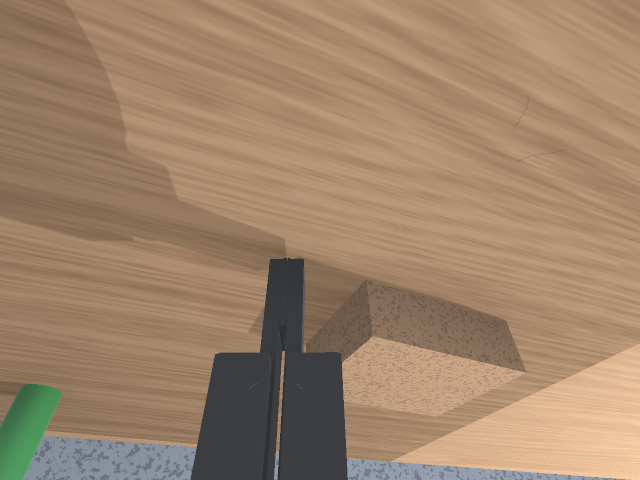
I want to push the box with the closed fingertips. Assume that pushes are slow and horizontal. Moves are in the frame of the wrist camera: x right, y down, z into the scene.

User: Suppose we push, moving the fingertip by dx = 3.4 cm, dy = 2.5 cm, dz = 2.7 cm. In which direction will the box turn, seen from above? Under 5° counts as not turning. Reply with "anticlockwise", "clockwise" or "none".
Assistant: none

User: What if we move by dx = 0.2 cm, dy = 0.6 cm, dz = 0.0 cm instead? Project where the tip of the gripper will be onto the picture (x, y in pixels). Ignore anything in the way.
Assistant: (294, 289)
